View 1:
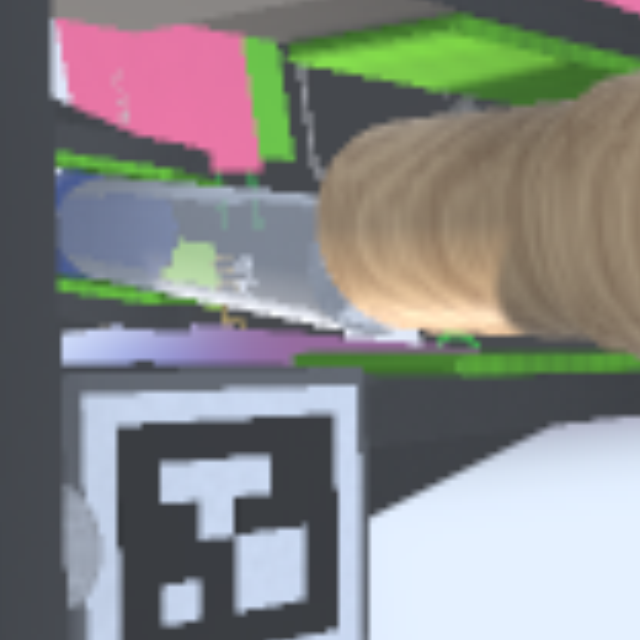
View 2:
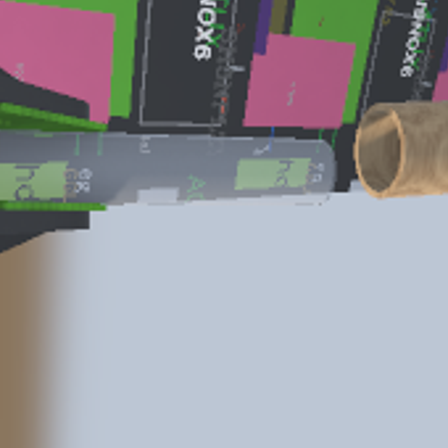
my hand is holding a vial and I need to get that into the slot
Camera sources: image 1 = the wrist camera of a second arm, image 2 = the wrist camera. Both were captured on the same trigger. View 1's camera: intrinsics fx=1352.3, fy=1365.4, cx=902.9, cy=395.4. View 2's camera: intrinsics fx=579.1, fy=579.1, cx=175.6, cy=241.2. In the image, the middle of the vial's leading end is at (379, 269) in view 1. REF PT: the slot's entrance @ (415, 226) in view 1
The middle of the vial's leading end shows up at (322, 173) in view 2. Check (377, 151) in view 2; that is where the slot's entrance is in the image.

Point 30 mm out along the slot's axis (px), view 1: (261, 231)
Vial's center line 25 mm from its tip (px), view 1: (262, 251)
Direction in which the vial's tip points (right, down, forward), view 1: [0.76, 0.13, -0.63]
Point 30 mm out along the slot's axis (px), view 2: (233, 159)
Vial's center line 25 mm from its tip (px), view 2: (202, 170)
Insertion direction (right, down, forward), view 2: [0.98, -0.08, 0.18]
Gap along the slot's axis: 10.7 mm
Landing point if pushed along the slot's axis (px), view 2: (371, 170)
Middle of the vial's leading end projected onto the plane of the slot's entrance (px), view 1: (439, 269)
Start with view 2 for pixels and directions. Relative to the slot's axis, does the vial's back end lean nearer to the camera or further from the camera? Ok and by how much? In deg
0°
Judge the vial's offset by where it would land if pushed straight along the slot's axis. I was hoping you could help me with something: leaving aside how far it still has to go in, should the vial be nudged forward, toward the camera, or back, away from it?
forward
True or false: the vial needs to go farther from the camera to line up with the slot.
False
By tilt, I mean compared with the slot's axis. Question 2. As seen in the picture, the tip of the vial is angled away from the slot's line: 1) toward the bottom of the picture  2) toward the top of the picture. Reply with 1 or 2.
1
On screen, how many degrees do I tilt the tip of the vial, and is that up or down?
4°, up
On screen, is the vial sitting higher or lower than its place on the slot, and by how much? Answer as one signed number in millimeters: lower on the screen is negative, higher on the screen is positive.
-3.7 mm
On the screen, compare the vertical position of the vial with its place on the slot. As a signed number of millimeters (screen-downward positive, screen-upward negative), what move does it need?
-3.7 mm
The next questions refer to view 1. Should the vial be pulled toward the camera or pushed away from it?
pulled
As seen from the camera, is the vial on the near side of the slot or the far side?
far
